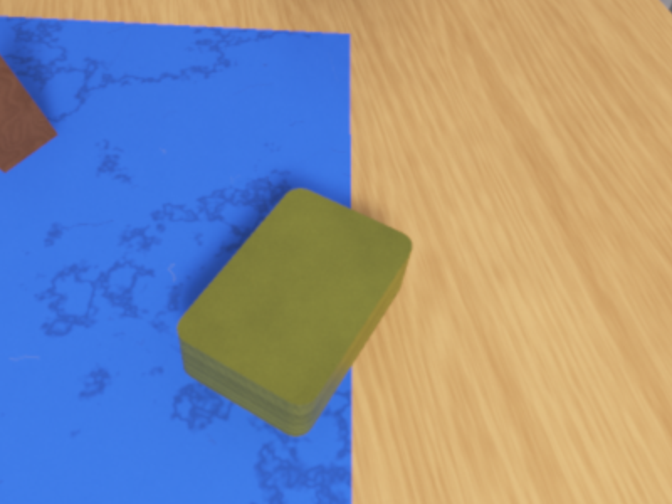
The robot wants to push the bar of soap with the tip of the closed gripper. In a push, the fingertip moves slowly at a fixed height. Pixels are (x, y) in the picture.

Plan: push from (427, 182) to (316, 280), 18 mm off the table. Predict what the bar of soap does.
It slides along with almost no turn.
